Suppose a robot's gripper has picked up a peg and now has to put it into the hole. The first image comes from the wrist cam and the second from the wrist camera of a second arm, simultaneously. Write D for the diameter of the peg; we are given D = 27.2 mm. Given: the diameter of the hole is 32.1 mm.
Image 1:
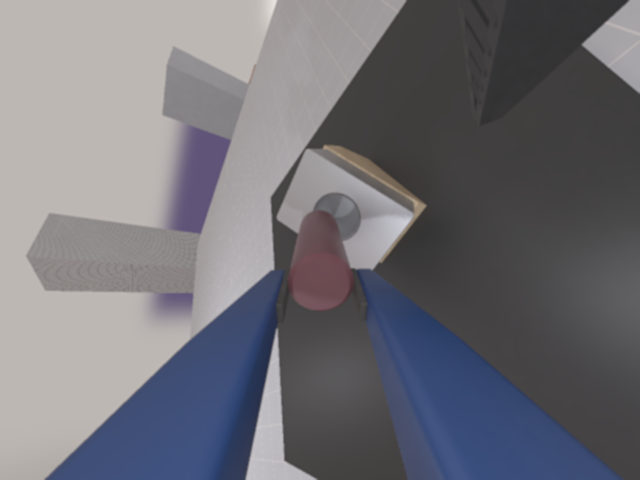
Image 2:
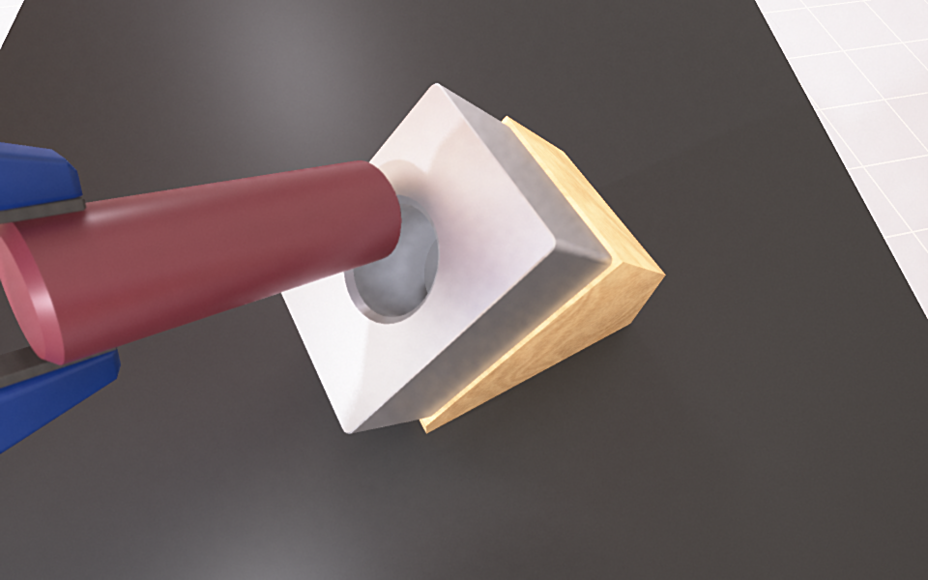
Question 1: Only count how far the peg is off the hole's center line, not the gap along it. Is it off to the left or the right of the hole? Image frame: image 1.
left

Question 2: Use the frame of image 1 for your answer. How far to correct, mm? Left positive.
-11.2 mm

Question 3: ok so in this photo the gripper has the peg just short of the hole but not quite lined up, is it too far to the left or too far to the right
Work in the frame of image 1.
too far to the left

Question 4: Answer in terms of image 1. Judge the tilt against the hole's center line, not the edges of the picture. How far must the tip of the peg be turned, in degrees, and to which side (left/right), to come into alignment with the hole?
22 degrees, right

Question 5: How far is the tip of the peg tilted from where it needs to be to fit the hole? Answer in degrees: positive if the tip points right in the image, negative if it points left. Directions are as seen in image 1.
-22°

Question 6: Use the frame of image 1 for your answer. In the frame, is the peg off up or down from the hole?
down

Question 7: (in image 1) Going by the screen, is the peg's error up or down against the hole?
The error is down on the screen.

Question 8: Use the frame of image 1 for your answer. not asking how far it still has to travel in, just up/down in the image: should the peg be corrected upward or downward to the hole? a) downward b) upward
b
